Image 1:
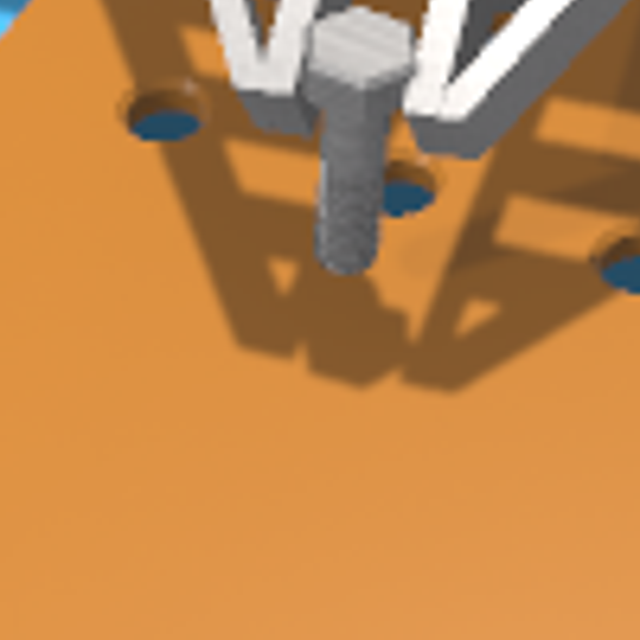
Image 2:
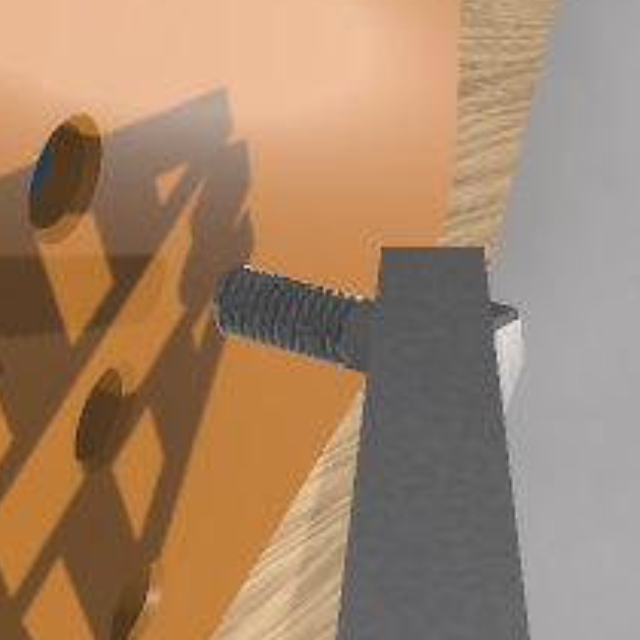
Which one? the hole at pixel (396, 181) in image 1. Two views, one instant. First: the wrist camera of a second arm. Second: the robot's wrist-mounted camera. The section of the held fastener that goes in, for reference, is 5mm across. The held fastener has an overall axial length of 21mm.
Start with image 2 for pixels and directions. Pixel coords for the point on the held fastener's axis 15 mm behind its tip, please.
[424, 352]

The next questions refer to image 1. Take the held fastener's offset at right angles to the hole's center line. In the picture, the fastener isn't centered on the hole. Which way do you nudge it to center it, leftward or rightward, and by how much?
Rightward, 4.3 mm

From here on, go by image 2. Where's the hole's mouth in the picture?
[106, 417]

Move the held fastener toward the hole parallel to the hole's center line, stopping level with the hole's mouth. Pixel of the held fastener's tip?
[189, 284]

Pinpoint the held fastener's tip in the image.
[230, 297]

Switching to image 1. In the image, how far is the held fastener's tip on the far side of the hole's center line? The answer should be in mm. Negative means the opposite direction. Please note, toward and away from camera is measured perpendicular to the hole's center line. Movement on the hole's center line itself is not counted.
-11.0

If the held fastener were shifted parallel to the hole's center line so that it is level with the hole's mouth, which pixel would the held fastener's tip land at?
[348, 283]

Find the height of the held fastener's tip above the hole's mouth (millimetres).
3.2

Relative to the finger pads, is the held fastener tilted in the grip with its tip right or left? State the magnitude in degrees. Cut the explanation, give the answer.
9° left

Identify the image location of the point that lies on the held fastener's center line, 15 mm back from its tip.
[357, 102]

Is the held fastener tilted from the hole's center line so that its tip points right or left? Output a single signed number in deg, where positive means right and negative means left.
-7

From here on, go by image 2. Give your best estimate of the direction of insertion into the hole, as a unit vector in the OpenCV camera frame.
[-0.92, -0.27, 0.27]

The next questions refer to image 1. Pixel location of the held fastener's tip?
[345, 253]
